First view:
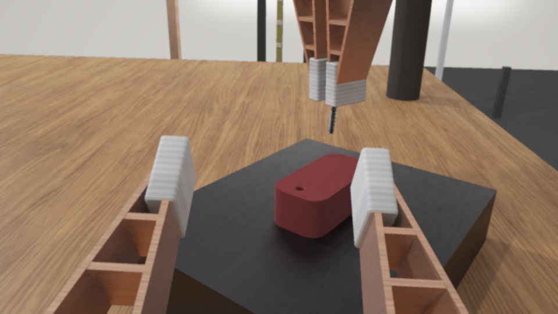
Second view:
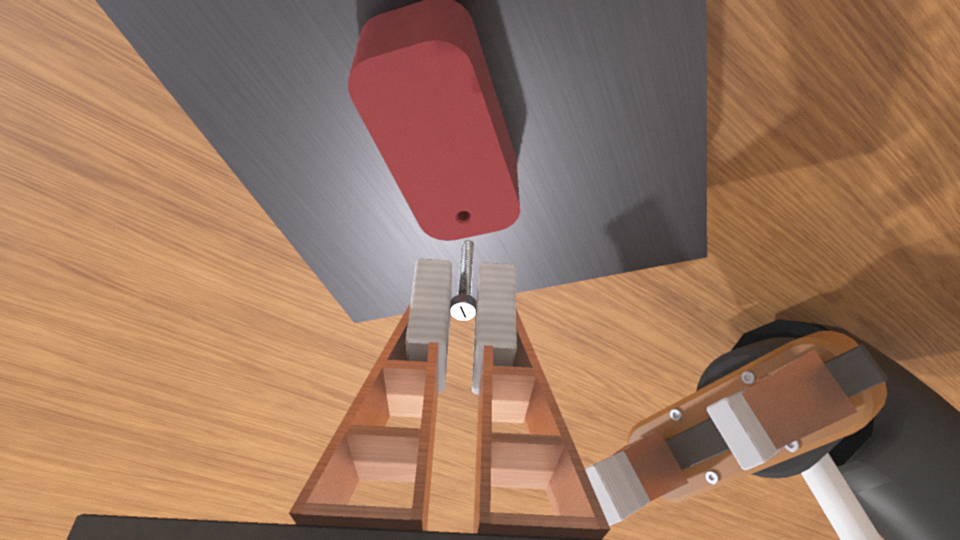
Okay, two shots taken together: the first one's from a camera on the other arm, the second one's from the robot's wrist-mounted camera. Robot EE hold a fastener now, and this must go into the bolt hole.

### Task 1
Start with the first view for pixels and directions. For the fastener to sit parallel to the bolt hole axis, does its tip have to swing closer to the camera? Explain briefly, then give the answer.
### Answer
Tip at (330, 133)
10 mm back along its center line: (333, 113)
If it were straight, that would be at (332, 113)
The difference has a component of 0.6 px farther from the camera
At about 0.6 px/mm, that's 0.6 / 0.6 = 1.0 mm
Its tail end leans asin(1.0 / 10) = 6° that way, so its tip points closer to the camera
So: no
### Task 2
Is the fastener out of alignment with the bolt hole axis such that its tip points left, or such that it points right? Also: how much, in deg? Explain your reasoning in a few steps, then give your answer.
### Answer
Tip at (330, 133)
10 mm back along its center line: (333, 113)
If it were straight, that would be at (332, 113)
The difference has a component of 1.4 px right
At about 2.05 px/mm, that's 1.4 / 2.05 = 0.7 mm
Its tail end leans asin(0.7 / 10) = 4° that way, so its tip points left
So: left, 4°
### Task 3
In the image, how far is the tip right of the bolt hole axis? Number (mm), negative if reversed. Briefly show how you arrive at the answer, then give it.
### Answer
Tip at (330, 133), bolt hole at (300, 188)
Gap along the axis ≈ 26.5 mm
Pushed straight in, it lands at (327, 181)
Its miss has a component of 27.0 px right
Scale that way ≈ 1.96 px/mm
Offset = 27.0 / 1.96 = 13.8 mm
So: 13.8
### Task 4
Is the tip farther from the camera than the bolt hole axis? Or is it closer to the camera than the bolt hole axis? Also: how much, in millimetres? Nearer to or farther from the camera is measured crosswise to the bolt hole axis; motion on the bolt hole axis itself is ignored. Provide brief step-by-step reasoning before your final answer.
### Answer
The first view: tip at (330, 133), bolt hole at (300, 188)
The second view: tip at (468, 244), bolt hole at (464, 217)
Let g be the gap along the axis, d the offset away from the first view's camera, and s the offset to the right in the first view
s ≈ 13.7 mm
In the first view it looks 27.9 mm out along the axis: 0.89 g + 0.45 d - 0.02 s = 27.9
In the second view it looks 6.4 mm out along the axis: 0.7 g - 0.45 d - 0.56 s = 6.4
Solving: g = 26.6 mm, d = 10.1 mm
So: farther, 10.1 mm
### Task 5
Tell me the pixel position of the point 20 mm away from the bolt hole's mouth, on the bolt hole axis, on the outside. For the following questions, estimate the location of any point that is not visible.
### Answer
(301, 151)
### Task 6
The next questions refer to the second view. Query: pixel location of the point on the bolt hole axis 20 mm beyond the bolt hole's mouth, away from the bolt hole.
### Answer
(463, 269)
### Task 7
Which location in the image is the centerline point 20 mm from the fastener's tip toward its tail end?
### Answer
(463, 304)
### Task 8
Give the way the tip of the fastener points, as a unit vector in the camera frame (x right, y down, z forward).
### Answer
[0.04, -0.68, 0.73]
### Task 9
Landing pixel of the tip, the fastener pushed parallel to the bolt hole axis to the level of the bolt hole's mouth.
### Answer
(469, 171)
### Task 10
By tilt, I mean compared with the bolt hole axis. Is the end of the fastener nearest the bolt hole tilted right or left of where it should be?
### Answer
right
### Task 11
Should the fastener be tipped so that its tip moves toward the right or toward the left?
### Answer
Its tip should move toward the left.
